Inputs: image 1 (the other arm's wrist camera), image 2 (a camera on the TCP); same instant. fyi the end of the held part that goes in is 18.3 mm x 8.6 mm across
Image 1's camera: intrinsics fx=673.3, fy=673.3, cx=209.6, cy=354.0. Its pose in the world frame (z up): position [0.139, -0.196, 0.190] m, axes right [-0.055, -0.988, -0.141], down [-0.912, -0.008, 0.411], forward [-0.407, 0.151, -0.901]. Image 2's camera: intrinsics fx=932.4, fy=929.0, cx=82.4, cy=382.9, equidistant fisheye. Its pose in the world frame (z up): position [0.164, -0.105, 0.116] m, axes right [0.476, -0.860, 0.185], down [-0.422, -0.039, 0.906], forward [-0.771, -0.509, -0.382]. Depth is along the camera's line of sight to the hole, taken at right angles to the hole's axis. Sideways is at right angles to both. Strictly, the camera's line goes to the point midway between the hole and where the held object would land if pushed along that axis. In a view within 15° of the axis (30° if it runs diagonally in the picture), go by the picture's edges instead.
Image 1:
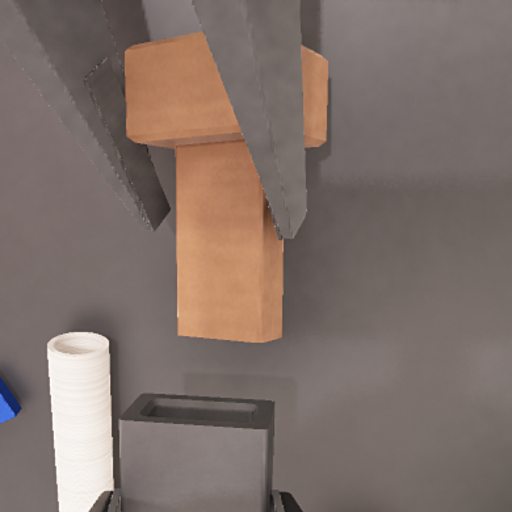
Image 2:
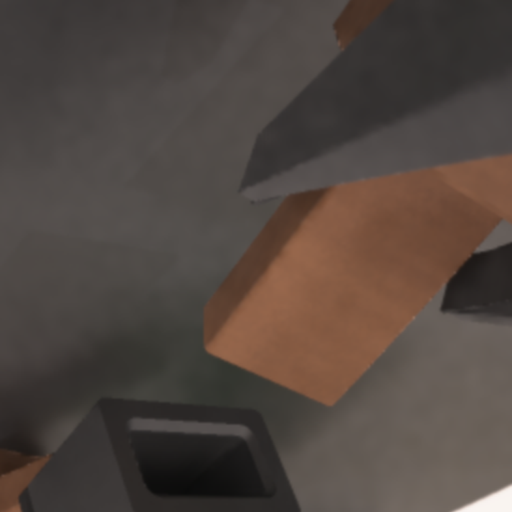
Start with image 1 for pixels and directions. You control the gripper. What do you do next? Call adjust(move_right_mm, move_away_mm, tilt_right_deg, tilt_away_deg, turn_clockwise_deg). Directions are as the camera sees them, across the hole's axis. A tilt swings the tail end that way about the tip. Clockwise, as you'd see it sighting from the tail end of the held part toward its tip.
adjust(-5.2, -6.1, 1, -3, -24)
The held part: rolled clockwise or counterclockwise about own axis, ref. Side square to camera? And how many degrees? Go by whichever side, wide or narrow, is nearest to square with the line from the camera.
Clockwise, 32°
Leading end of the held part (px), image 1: [229, 335]
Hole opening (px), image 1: [200, 409]
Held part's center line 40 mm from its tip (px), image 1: [229, 110]
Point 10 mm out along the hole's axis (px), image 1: [200, 356]
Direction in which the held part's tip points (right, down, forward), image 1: [0.00, 0.98, 0.18]
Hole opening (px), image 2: [204, 459]
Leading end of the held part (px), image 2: [269, 356]
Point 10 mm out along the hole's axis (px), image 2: [251, 412]
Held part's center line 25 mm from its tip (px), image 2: [394, 204]
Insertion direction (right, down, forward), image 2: [-0.46, 0.58, 0.67]
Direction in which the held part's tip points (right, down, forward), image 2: [-0.43, 0.63, 0.65]
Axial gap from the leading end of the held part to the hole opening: 12 mm
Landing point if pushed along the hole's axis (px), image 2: [212, 414]
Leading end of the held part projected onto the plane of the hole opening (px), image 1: [228, 400]
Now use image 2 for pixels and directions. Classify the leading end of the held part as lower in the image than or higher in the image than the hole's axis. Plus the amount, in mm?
Higher, 3 mm
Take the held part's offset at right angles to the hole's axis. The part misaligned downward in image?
No
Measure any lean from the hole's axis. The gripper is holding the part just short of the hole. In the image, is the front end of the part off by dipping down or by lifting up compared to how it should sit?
down
